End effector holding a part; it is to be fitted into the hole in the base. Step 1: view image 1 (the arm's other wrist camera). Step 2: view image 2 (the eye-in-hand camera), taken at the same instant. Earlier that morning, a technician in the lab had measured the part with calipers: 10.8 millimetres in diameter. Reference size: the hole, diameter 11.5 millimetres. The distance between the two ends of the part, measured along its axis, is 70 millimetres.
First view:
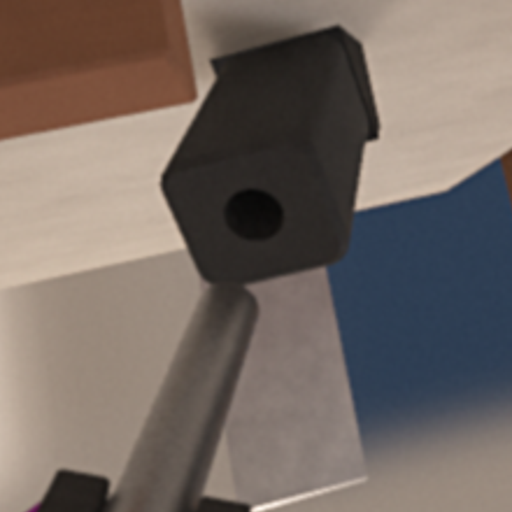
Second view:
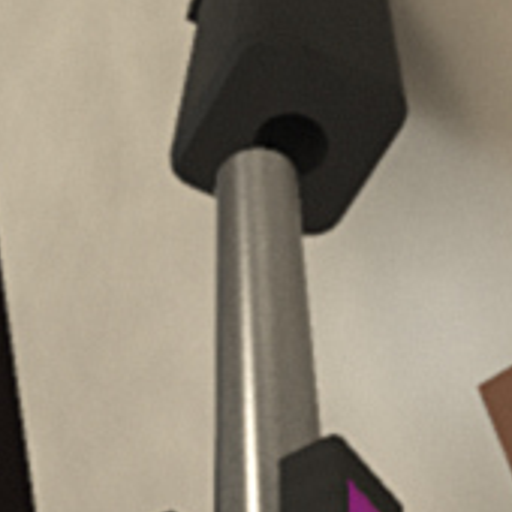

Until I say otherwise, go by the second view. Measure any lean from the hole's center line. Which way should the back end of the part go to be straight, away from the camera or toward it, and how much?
Toward the camera, 6 degrees.

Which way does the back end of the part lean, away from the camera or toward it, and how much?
Away from the camera, 6 degrees.

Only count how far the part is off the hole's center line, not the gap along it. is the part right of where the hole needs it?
no

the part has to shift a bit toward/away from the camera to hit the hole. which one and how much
away, 6.5 mm

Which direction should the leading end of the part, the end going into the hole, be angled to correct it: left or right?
right
